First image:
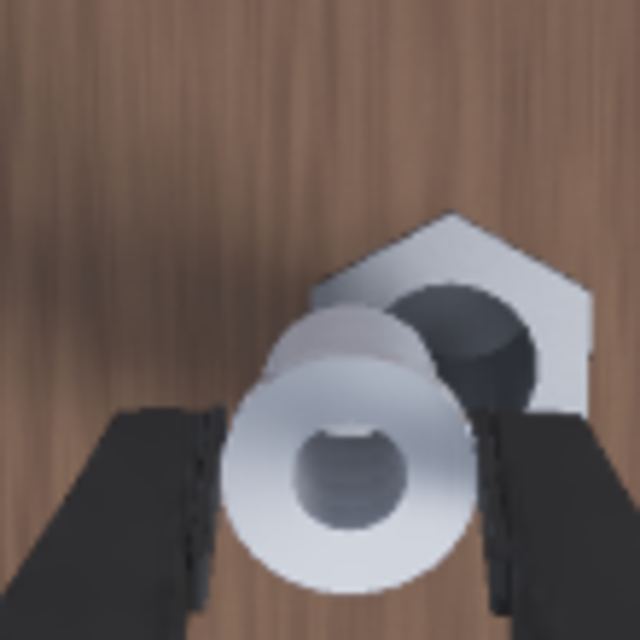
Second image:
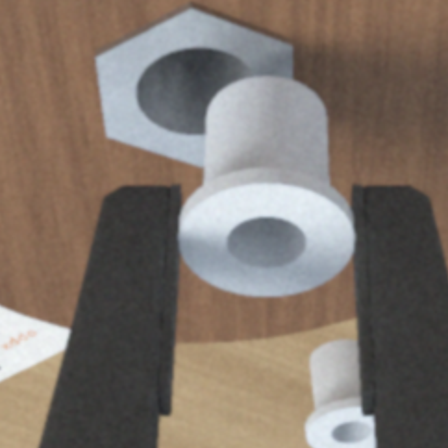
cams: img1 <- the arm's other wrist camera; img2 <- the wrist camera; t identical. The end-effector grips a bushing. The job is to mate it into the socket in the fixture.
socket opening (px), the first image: (450, 366)
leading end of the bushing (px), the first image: (350, 387)
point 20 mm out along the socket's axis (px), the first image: (439, 470)
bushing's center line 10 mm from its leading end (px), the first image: (349, 439)
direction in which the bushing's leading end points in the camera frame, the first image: [0.02, -0.29, 0.96]
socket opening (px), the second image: (197, 92)
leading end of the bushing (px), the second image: (266, 119)
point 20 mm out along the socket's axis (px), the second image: (205, 236)
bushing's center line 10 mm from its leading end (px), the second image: (266, 191)
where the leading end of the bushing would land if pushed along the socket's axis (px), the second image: (263, 88)
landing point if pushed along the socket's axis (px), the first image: (355, 365)
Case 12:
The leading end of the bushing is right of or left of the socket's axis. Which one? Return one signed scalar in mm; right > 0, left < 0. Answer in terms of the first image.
-7.0
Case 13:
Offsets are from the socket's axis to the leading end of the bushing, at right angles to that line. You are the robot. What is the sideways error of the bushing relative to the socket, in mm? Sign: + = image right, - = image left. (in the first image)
-7.0 mm
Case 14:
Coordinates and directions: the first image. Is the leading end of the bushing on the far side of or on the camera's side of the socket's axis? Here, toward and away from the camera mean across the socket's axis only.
far side
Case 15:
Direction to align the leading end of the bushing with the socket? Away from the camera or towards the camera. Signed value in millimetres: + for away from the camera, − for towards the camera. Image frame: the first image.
-1.1
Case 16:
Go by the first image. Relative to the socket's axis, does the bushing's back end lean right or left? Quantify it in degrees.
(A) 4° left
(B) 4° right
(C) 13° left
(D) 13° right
B
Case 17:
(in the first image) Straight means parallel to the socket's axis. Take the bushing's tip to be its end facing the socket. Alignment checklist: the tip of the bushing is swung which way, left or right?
left
